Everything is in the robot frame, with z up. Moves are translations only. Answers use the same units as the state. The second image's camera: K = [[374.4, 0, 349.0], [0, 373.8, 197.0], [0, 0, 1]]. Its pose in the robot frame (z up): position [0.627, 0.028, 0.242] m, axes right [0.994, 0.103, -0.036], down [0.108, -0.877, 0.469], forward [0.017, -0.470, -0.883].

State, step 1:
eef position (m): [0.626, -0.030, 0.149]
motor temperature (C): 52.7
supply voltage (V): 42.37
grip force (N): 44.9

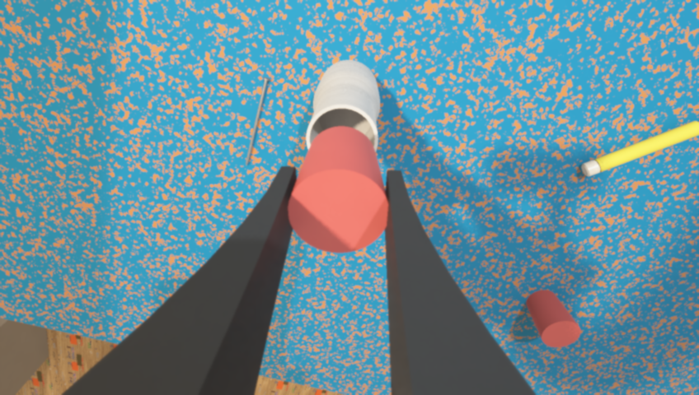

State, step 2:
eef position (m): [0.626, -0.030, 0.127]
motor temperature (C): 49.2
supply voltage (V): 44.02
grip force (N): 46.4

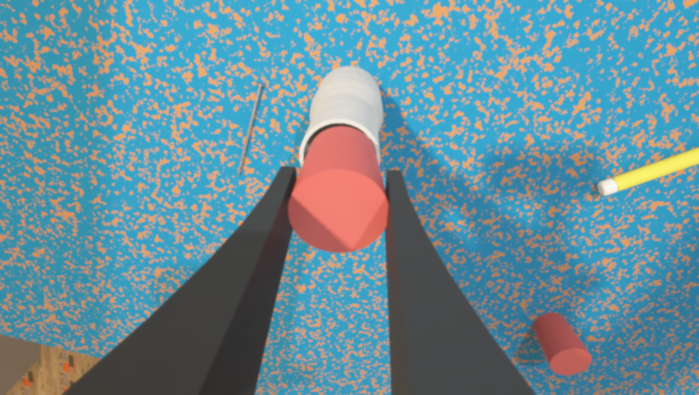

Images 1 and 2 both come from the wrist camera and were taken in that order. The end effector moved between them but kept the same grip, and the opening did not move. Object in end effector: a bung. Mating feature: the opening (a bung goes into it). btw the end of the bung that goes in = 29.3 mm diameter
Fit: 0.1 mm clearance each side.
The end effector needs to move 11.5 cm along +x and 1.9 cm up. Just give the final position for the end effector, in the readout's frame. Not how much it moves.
[0.741, -0.030, 0.146]
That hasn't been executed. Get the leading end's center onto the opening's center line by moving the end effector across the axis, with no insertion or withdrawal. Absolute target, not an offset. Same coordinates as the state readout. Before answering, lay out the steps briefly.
Now at [0.626, -0.030, 0.127]
Move by [-0.001, -0.001, 0.000]
x: 0.626 - 0.001 = 0.625
y: -0.030 - 0.001 = -0.031
z: 0.127 + 0.000 = 0.127
Answer: [0.625, -0.031, 0.127]
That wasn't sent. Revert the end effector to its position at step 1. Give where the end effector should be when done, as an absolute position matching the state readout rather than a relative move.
[0.626, -0.030, 0.149]
